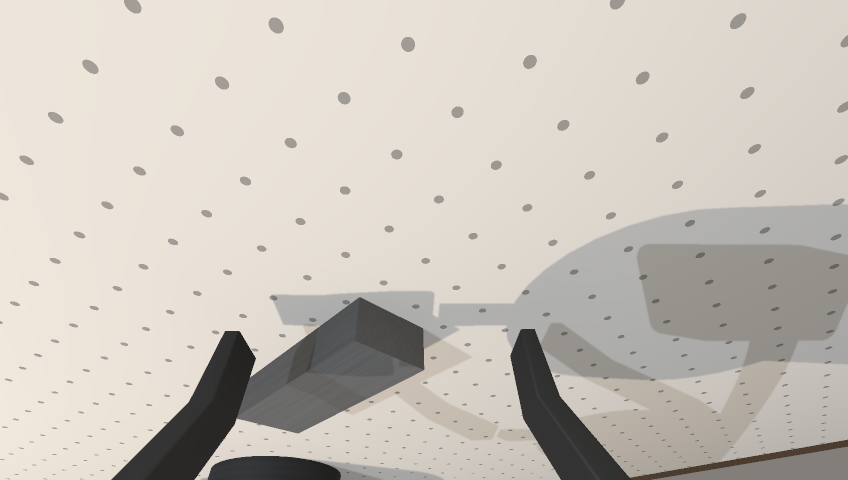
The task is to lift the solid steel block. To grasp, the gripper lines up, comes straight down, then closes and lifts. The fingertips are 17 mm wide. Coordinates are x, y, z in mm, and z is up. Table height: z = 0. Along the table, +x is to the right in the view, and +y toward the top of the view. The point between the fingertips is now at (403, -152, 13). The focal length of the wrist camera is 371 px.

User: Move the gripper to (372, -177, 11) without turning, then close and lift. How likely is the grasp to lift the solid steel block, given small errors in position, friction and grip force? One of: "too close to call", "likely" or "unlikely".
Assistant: too close to call
